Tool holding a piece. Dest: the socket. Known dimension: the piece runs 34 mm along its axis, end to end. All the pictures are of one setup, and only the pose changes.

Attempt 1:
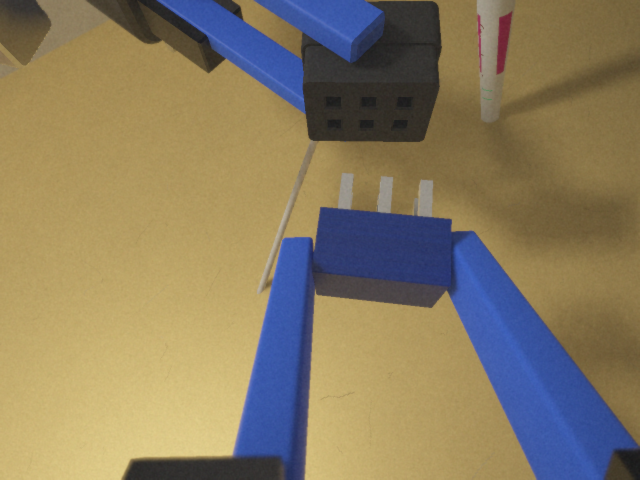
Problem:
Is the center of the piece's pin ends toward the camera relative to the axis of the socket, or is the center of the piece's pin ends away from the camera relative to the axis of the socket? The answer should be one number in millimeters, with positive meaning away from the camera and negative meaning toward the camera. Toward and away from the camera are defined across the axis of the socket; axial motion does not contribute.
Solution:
-0.8

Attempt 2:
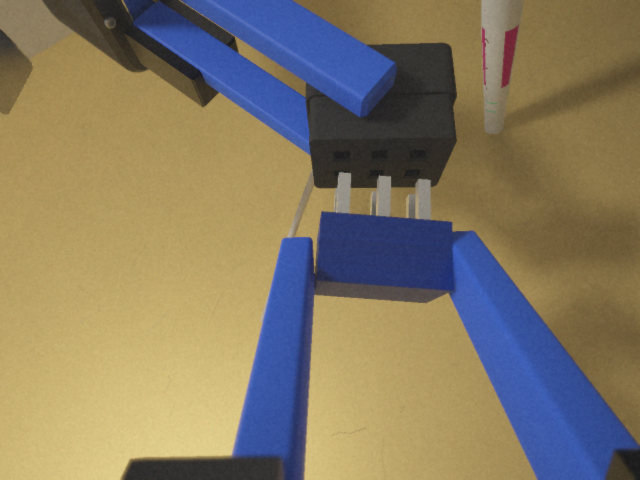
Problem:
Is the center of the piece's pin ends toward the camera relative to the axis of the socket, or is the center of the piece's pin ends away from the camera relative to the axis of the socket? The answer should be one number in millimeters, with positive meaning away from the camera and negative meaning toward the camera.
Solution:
-2.3

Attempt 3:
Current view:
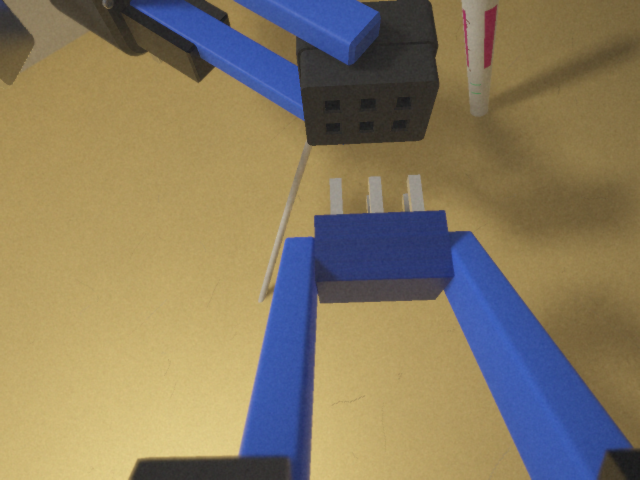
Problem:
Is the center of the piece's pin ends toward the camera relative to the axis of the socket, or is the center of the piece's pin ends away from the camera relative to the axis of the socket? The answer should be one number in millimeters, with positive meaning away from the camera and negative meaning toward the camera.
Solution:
0.0

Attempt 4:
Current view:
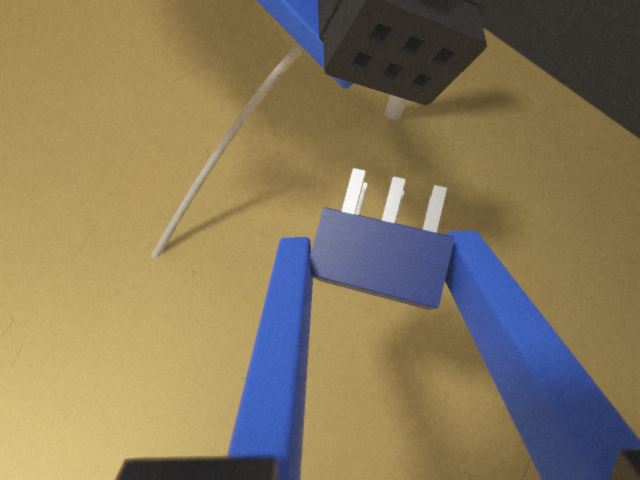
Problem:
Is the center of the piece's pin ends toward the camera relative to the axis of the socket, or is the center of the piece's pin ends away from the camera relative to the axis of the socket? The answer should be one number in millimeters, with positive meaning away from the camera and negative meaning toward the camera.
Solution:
7.4

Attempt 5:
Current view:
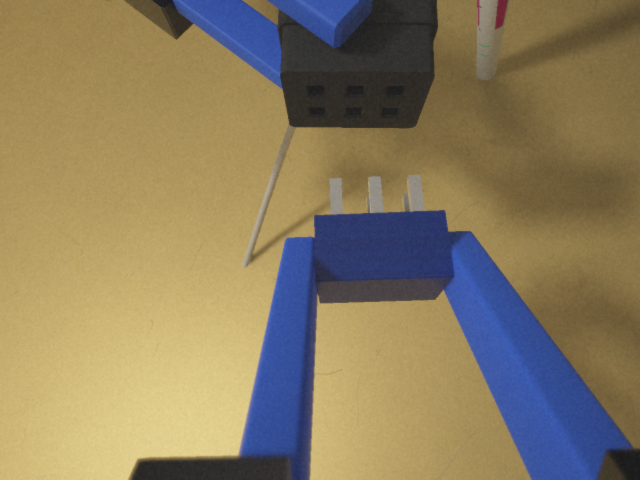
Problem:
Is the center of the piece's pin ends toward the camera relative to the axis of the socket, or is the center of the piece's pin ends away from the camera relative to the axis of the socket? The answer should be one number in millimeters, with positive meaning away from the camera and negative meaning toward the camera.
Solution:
9.8

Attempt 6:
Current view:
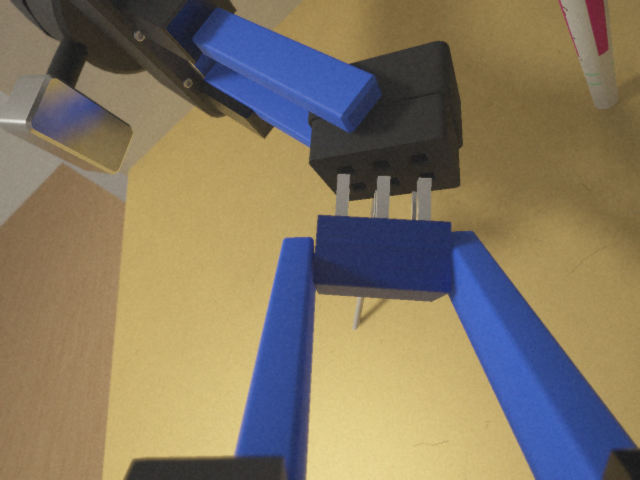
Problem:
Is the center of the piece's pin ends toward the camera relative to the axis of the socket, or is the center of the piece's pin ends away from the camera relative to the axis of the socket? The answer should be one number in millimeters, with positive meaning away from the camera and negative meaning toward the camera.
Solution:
-6.0

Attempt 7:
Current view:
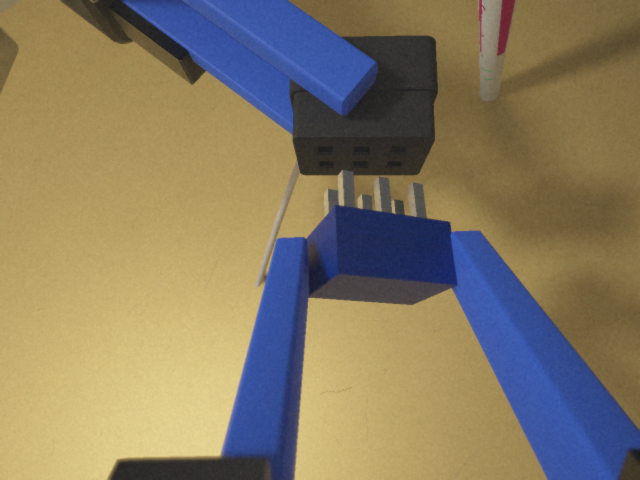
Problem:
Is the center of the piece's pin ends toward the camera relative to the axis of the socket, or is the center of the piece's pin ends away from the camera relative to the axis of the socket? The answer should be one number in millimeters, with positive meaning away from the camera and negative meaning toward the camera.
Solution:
-4.5

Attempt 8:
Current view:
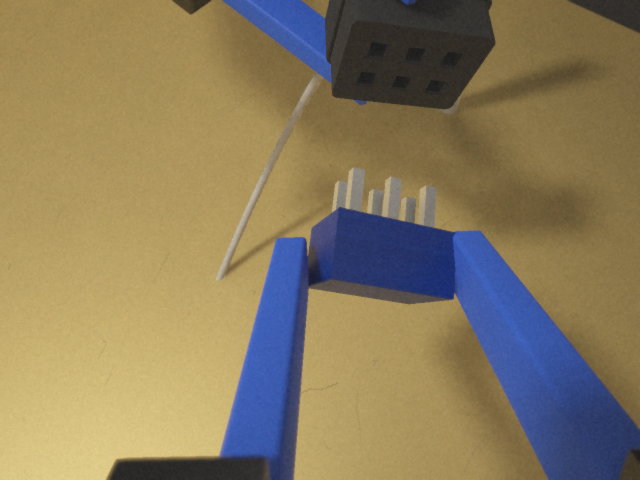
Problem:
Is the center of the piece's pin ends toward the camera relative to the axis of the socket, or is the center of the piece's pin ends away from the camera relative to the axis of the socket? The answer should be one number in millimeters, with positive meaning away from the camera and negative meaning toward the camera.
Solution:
10.1
